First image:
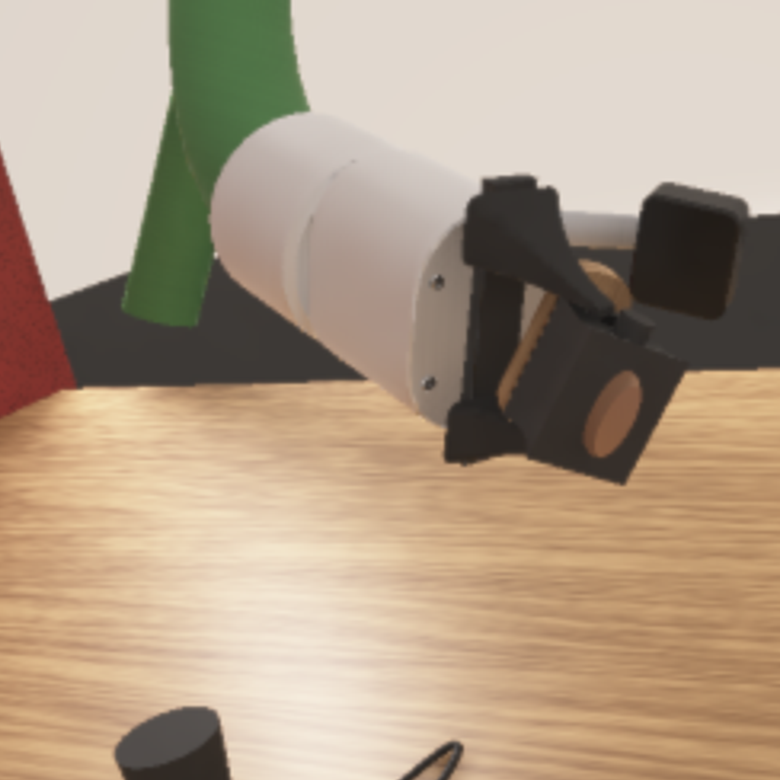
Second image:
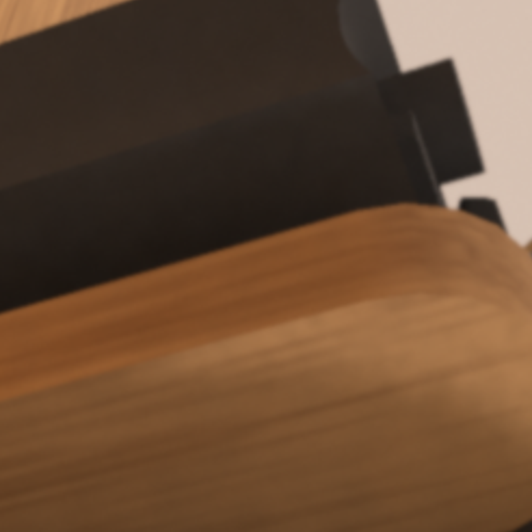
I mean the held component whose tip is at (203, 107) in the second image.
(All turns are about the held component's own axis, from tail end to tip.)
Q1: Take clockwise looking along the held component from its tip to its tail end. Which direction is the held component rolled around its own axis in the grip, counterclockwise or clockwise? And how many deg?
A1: Clockwise, 20°
